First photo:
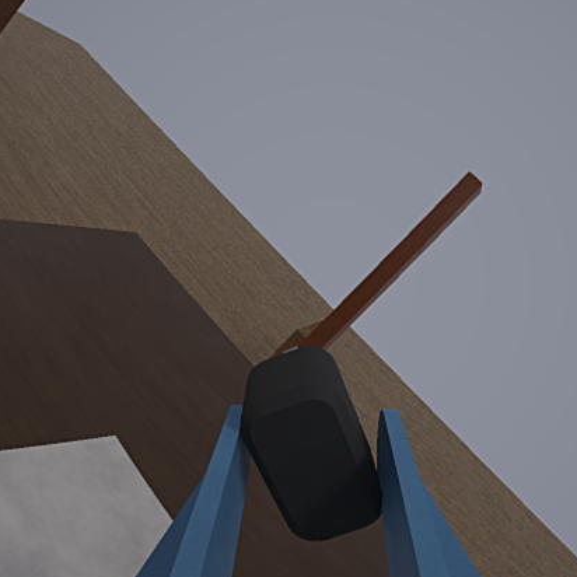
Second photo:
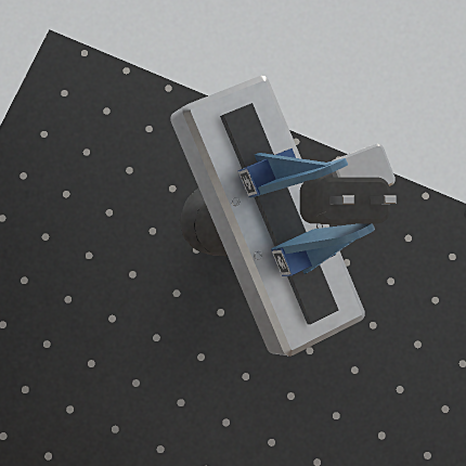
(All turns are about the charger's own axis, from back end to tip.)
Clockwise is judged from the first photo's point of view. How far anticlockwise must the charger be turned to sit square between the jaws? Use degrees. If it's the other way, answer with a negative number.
-22
